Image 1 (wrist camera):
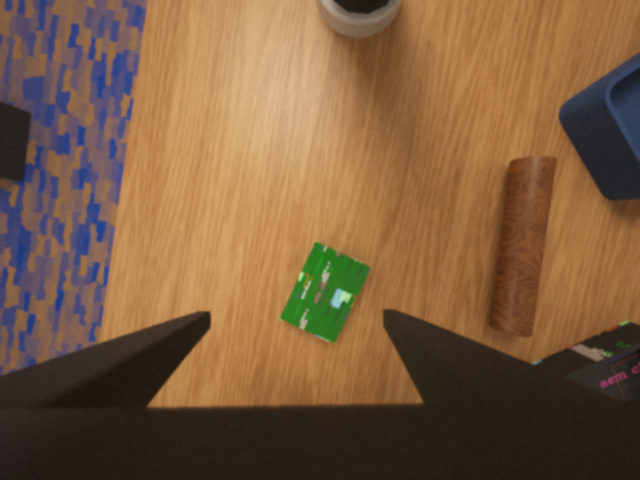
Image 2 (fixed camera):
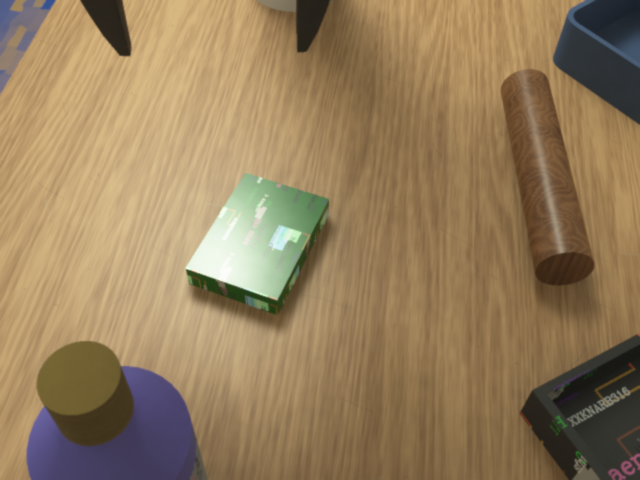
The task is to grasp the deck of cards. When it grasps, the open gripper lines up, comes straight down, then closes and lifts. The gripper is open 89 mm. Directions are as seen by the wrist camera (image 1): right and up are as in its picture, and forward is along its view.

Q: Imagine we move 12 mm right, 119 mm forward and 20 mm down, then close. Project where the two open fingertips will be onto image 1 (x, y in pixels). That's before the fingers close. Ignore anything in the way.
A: (274, 301) and (365, 300)

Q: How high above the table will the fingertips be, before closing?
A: 31 mm

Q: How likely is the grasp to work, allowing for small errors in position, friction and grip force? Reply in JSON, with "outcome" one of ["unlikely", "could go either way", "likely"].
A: {"outcome": "unlikely"}
